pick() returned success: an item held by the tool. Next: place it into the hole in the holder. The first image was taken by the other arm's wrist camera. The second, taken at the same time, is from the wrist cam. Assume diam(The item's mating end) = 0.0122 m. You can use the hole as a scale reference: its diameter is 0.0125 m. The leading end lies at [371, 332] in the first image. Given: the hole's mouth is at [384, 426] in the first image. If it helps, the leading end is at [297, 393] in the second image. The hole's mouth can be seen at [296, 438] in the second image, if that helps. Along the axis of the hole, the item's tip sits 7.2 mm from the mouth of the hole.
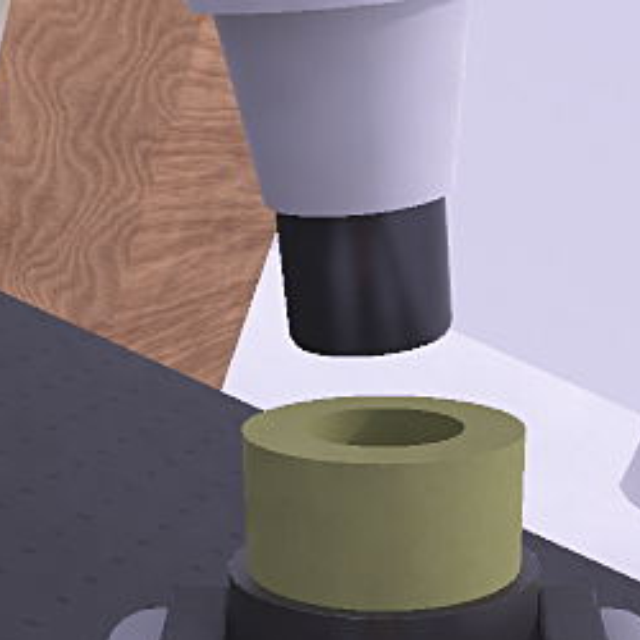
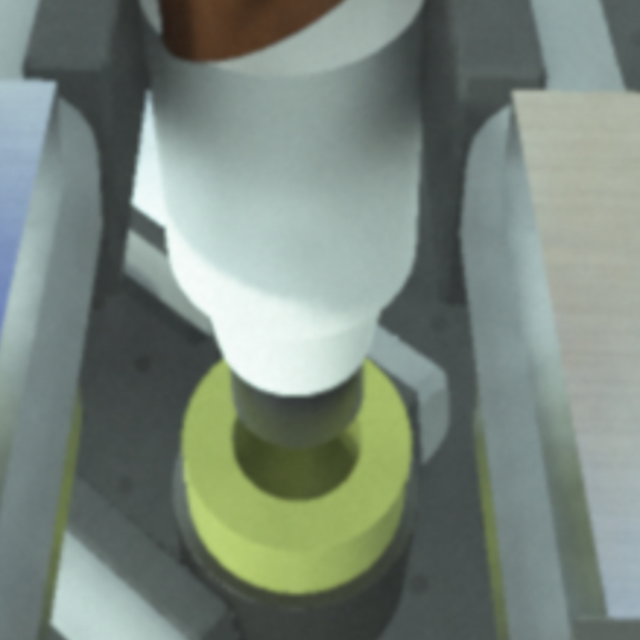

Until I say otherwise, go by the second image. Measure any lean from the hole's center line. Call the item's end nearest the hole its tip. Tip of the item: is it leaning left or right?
Right.

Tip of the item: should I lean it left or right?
Left.

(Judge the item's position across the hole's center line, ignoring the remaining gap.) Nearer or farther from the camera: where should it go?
nearer

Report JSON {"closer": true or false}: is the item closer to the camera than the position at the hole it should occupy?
{"closer": false}

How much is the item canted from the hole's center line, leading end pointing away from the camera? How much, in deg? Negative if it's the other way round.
-8
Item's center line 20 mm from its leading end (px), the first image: [345, 38]
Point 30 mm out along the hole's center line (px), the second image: [300, 282]
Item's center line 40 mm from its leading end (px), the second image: [286, 93]
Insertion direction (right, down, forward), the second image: [0.02, 0.63, 0.78]
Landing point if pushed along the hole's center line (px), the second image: [297, 426]
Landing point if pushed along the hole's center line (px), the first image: [371, 428]

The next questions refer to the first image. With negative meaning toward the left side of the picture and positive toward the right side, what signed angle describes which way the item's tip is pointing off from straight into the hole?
+5°

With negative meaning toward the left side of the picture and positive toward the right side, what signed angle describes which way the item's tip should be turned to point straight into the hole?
-5°

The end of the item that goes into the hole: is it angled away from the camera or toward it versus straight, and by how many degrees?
Away from the camera, 7°

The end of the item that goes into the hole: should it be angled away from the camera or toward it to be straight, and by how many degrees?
Toward the camera, 7°

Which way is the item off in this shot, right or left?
It's off to the left.

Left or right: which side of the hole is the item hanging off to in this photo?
left
